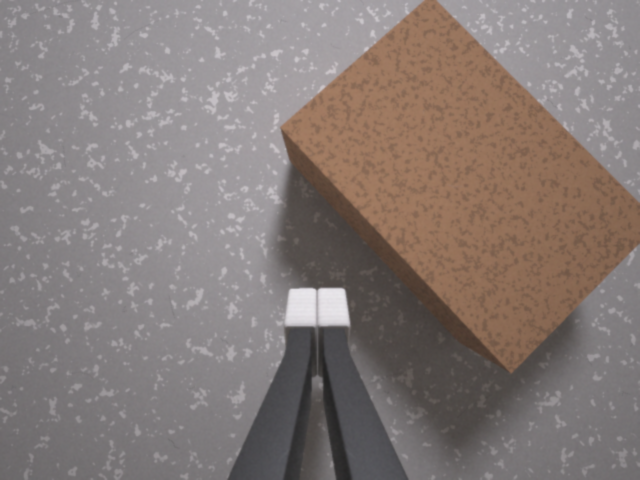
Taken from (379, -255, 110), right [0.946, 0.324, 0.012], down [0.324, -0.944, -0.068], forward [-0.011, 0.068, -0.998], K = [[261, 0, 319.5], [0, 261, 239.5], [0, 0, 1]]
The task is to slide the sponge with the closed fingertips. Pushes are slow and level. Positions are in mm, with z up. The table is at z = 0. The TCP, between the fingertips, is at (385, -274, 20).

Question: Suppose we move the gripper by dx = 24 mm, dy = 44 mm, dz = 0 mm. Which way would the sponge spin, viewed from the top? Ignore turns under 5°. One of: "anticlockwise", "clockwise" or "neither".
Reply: neither

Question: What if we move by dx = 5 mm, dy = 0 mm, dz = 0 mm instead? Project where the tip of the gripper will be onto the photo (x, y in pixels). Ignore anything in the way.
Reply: (331, 319)
